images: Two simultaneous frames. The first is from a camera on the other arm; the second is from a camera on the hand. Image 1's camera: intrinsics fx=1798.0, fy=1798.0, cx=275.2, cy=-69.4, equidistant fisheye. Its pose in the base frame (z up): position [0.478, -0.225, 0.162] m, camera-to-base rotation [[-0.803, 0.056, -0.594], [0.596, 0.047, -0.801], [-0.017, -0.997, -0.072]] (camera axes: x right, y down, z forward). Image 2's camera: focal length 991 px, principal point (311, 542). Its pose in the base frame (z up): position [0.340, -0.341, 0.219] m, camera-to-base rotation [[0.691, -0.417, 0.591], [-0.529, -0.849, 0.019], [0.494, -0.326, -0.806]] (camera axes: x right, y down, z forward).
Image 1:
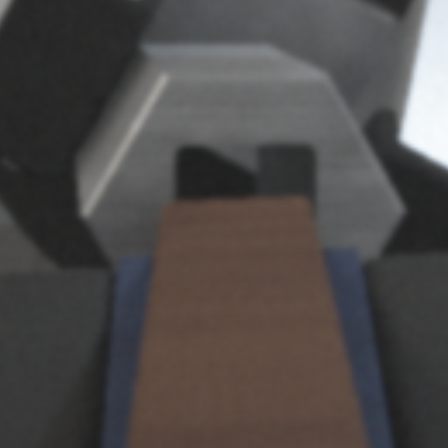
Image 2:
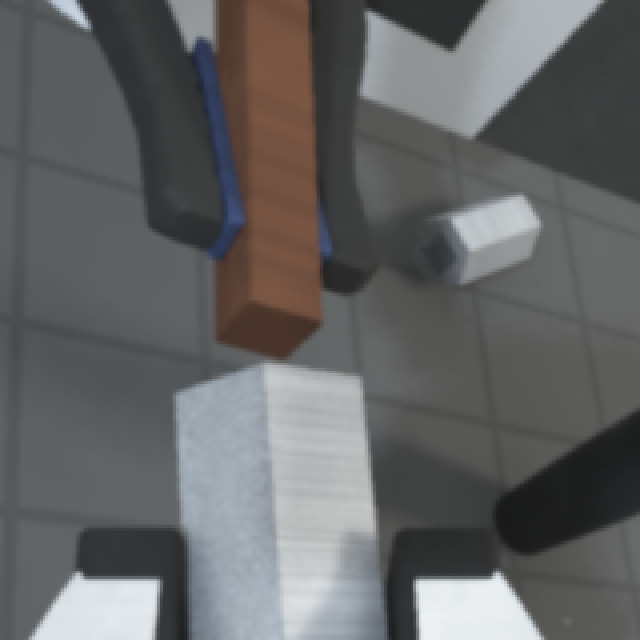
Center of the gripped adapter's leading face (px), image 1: (245, 215)
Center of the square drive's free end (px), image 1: (238, 272)
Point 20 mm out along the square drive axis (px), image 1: (236, 206)
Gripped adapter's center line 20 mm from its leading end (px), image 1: (219, 177)
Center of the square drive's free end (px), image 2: (268, 332)
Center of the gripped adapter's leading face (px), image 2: (271, 403)
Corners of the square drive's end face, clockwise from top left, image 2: (250, 300), (324, 322), (284, 361), (213, 341)
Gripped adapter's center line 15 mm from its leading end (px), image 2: (281, 534)
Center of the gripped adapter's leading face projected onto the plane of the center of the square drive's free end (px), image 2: (269, 324)
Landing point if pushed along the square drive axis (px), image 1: (247, 249)
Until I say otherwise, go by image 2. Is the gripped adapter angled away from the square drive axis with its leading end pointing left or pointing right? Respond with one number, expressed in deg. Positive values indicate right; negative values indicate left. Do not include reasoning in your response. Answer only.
-3
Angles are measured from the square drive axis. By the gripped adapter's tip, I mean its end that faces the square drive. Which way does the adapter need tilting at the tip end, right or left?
Right
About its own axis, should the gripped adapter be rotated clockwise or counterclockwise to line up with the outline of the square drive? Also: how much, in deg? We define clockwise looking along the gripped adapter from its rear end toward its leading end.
3° clockwise
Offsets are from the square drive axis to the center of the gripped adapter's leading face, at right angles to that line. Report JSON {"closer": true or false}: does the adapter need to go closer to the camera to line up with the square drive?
{"closer": false}
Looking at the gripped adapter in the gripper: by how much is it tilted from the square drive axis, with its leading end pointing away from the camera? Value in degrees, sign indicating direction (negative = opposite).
-6
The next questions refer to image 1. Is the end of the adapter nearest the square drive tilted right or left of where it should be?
right
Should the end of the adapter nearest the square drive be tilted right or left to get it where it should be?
left
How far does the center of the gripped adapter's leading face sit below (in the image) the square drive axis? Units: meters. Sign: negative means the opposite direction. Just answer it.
-0.0015
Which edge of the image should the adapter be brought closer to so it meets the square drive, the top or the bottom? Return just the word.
bottom
